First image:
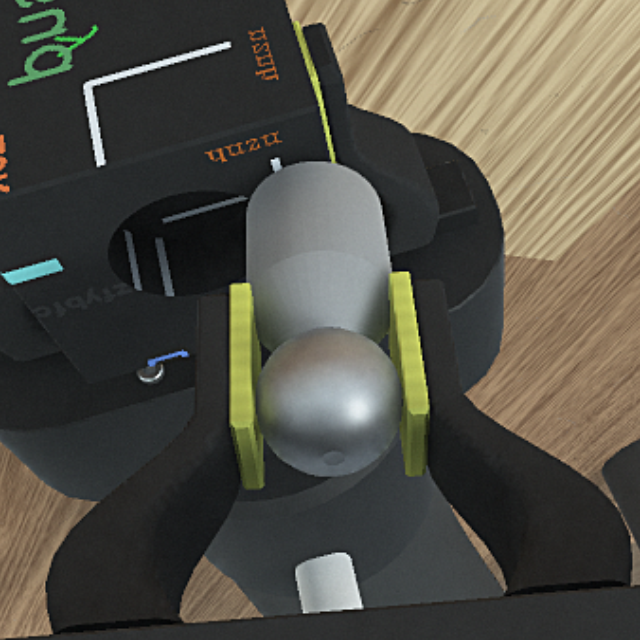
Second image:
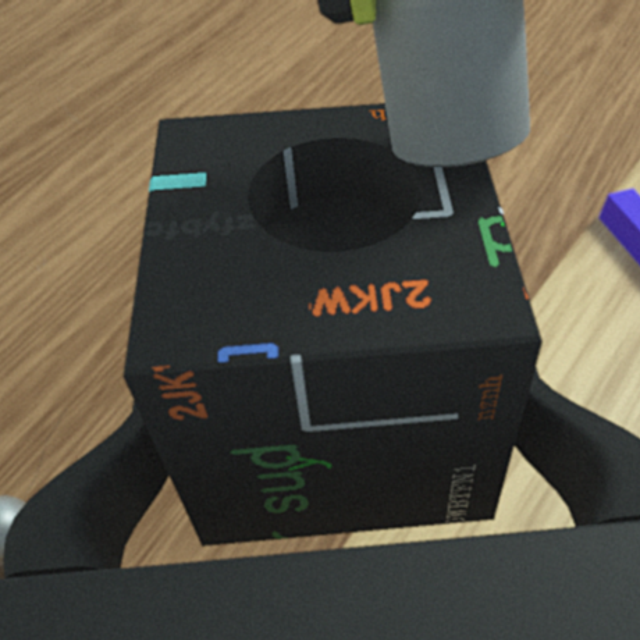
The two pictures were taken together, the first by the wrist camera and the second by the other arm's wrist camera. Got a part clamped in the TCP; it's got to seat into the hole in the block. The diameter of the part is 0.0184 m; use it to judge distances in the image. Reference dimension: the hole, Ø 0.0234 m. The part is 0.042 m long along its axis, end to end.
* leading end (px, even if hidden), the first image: (314, 217)
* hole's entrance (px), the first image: (193, 246)
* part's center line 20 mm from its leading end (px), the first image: (322, 316)
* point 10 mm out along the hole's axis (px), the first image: (206, 305)
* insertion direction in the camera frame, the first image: [-0.26, -0.84, 0.48]
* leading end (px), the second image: (460, 140)
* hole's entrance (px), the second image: (334, 190)
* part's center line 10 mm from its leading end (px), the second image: (452, 64)
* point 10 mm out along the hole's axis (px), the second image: (330, 126)
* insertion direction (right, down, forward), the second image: [0.02, 0.62, 0.79]
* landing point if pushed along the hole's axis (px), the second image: (458, 163)
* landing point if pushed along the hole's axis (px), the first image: (307, 195)
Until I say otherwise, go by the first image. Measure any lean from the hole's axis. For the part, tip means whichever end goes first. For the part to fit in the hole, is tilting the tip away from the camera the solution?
No
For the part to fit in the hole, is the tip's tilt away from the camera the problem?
Yes
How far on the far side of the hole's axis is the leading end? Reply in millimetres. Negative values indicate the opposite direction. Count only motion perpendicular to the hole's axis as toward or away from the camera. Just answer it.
-4.8
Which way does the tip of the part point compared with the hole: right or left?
Right
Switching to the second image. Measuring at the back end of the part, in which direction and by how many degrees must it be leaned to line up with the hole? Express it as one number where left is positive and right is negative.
-10°
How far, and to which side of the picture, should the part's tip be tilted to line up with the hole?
10° to the left
